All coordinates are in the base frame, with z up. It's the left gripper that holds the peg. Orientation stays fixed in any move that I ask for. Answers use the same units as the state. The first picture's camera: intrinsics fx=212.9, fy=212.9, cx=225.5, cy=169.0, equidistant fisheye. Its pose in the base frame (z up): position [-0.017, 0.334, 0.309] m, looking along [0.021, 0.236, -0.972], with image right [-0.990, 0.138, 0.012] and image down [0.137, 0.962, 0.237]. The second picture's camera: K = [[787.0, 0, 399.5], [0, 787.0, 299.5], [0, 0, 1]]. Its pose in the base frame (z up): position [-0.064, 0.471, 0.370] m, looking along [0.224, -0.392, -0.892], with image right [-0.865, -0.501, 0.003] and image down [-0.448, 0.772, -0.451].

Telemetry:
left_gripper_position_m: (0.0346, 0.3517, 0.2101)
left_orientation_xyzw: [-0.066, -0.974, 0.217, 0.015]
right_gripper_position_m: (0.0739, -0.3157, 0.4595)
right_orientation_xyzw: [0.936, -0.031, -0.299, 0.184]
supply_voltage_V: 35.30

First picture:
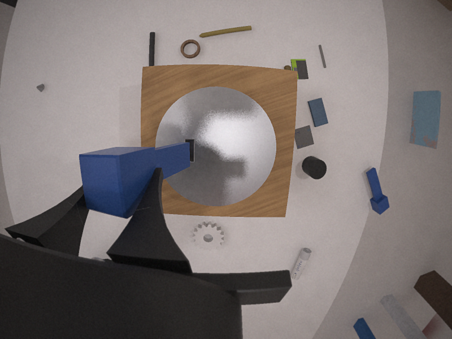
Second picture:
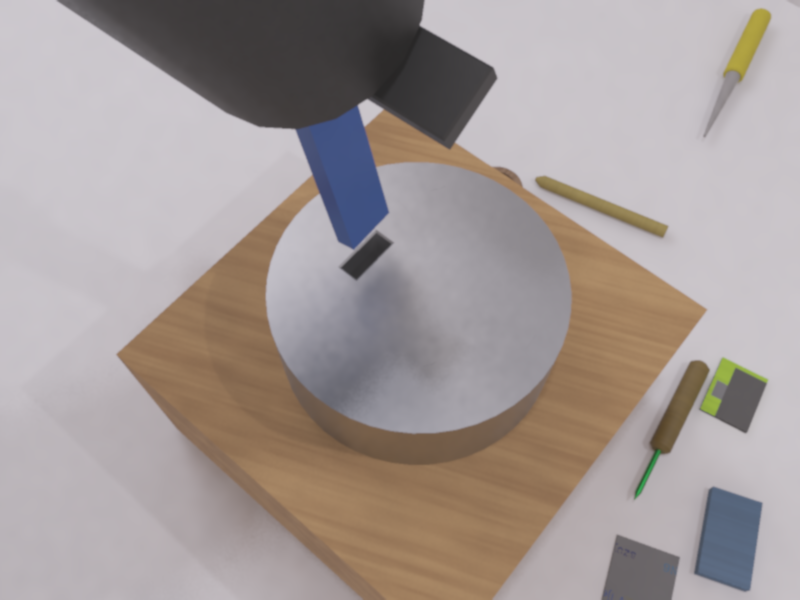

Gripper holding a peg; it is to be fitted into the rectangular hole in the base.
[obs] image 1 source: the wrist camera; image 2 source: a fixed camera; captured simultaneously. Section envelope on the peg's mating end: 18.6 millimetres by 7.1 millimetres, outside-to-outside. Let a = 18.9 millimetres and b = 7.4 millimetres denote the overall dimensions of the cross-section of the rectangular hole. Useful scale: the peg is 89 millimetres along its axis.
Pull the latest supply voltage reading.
35.30 V
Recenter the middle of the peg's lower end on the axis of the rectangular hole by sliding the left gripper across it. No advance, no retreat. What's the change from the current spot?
(0.0000, -0.0001, 0.0000)
